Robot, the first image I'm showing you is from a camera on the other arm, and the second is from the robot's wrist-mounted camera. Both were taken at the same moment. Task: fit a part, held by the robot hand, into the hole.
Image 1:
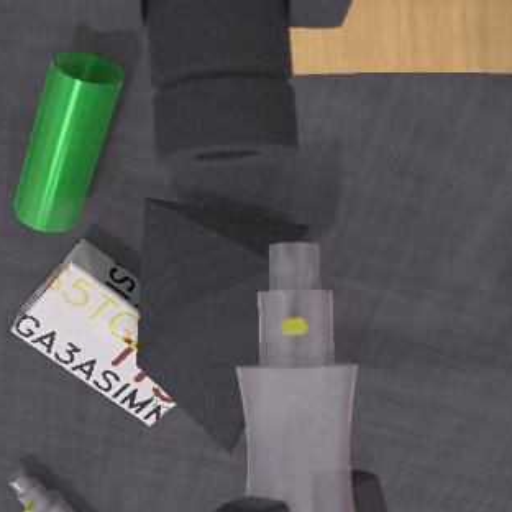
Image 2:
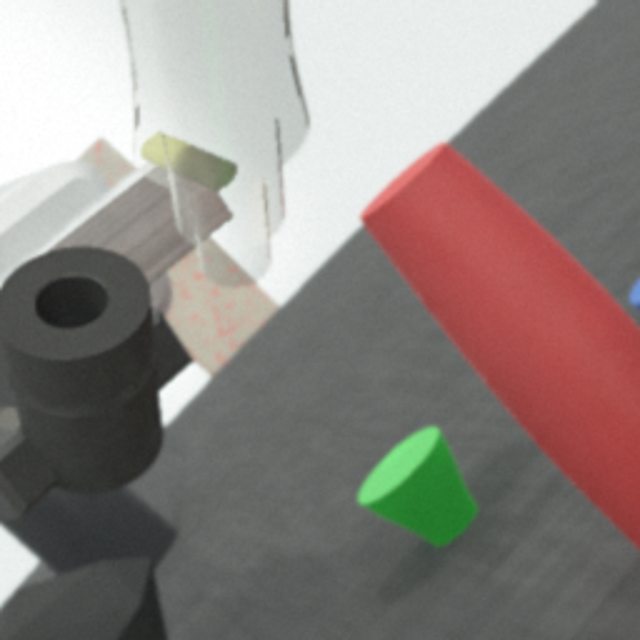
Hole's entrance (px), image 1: (227,156)
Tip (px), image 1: (294,244)
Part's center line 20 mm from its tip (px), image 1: (297,402)
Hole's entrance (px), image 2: (71,300)
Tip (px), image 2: (236,263)
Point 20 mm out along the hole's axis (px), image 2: (45,145)
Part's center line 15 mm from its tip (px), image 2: (221,134)
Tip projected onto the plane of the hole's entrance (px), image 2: (237,334)
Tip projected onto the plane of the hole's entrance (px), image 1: (289,170)
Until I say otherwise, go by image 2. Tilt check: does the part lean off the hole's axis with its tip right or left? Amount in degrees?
Right, 4°
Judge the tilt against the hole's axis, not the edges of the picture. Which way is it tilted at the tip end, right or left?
right
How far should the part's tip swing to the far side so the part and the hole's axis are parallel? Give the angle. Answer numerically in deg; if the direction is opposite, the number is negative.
1
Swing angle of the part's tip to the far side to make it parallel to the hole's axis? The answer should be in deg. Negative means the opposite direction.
1
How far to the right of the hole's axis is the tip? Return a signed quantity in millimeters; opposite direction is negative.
15.5
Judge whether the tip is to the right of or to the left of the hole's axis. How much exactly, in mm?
Right, 15.5 mm
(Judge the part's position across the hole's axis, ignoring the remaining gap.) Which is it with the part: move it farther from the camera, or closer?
Move it farther from the camera, 6.7 mm.
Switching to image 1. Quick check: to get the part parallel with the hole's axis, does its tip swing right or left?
Left
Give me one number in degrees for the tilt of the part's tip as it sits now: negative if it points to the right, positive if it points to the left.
-2°
